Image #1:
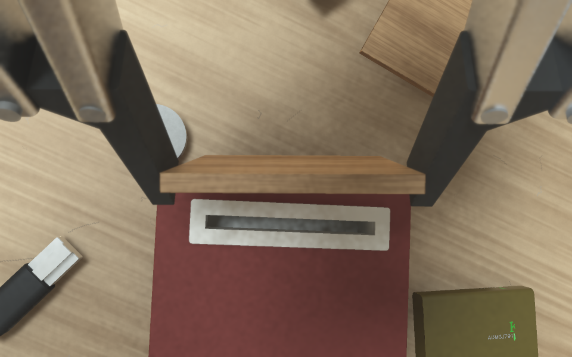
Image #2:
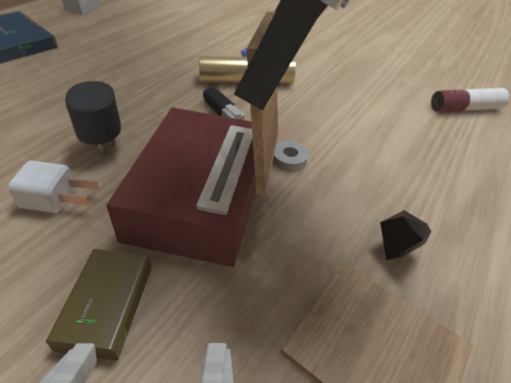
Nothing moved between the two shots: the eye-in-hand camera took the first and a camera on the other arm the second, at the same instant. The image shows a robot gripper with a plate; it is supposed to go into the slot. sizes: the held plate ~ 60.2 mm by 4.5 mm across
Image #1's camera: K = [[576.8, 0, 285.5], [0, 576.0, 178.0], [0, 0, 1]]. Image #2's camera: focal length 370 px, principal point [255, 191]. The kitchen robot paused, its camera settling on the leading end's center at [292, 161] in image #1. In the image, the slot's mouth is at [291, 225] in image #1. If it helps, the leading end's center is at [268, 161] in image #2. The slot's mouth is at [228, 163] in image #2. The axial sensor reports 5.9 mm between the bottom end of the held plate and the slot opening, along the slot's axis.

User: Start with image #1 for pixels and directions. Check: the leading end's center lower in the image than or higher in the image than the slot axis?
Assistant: higher
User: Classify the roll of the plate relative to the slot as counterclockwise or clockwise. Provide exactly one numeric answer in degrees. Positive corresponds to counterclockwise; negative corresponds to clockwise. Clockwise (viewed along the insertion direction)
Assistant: 2.6
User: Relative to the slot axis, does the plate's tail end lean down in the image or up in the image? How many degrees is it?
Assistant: 8.8° down
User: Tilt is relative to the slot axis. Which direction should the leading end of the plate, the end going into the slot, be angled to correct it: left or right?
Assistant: left
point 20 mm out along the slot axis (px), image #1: [298, 226]
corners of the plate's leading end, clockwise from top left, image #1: [205, 155], [379, 155], [379, 168], [205, 167]
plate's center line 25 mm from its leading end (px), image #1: [292, 167]
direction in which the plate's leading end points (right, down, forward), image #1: [0.01, -0.10, 0.99]
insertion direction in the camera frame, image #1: [-0.11, 0.05, 0.99]
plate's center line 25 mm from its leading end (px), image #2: [266, 119]
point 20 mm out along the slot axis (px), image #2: [229, 134]
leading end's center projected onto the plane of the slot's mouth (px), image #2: [267, 168]
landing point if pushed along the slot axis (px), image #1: [290, 163]
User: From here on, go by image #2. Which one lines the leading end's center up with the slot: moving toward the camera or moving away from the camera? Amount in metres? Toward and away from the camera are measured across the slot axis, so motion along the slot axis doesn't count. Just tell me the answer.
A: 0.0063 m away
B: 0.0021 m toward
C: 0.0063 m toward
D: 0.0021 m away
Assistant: D
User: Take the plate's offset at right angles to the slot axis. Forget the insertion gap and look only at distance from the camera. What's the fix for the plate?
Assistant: Move it away from the camera.
